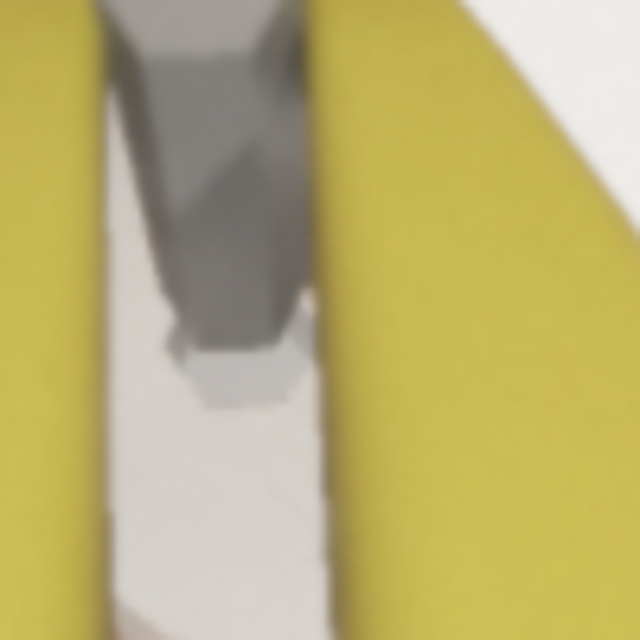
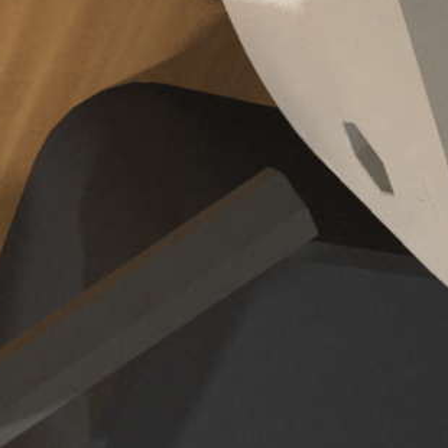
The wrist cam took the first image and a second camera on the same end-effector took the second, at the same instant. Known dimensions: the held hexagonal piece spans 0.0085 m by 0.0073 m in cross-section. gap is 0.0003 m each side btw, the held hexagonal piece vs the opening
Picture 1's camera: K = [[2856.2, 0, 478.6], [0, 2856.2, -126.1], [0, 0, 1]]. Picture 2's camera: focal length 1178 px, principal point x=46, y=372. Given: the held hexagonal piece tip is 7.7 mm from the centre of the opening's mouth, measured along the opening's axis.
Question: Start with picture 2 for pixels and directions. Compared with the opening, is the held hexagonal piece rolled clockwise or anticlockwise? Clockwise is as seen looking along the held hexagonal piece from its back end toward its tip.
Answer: clockwise
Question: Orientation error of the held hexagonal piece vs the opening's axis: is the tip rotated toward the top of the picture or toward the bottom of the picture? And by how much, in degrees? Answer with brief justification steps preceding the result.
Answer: Tip at x=294, y=199
30 mm back along its center line: x=41, y=370
If it were straight, that would be at x=36, y=363
The difference has a component of 8.4 px toward the bottom of the picture
At about 9.99 px/mm, that's 8.4 / 9.99 = 0.8 mm
Its back end leans asin(0.8 / 30) = 2° that way, so its tip points toward the top of the picture
Answer: up, 2 degrees
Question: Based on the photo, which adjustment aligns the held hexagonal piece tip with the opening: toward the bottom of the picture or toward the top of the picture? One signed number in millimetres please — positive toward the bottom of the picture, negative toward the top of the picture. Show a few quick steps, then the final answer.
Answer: Tip at x=294, y=199, opening at x=367, y=159
Gap along the axis ≈ 7.7 mm
Pushed straight in, it lands at x=362, y=156
Its miss has a component of 4.6 px toward the top of the picture
Scale that way ≈ 10.34 px/mm
Offset = 4.6 / 10.34 = 0.4 mm
Answer: 0.4
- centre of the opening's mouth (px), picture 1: x=242, y=336
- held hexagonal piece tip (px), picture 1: x=234, y=287
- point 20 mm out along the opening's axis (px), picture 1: x=239, y=243
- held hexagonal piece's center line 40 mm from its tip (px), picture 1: x=206, y=67
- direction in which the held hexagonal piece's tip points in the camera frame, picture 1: [-0.05, 0.37, 0.93]
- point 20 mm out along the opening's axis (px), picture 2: x=189, y=271
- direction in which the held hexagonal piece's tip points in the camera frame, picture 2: [0.83, -0.56, -0.10]
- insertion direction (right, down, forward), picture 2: [0.84, -0.53, -0.10]
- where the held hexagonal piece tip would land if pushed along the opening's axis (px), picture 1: x=236, y=320
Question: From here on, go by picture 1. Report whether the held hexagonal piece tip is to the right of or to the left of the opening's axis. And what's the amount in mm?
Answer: left, 0.4 mm
